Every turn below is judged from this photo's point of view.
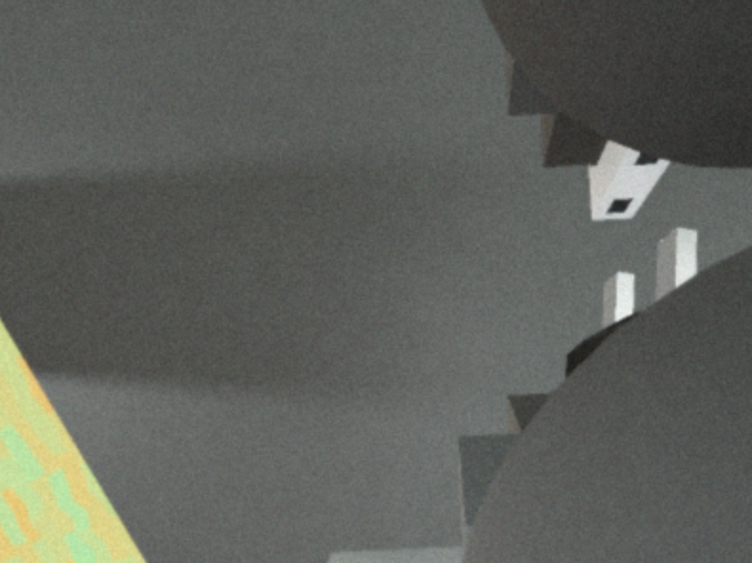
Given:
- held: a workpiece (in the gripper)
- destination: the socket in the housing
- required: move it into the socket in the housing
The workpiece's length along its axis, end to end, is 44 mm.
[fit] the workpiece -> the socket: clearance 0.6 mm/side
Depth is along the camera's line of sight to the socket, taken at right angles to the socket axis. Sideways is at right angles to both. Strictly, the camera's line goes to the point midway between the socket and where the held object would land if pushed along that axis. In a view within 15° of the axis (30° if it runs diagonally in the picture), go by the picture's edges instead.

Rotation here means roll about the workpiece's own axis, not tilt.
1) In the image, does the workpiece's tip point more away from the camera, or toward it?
away
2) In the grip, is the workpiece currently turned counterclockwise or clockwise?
clockwise
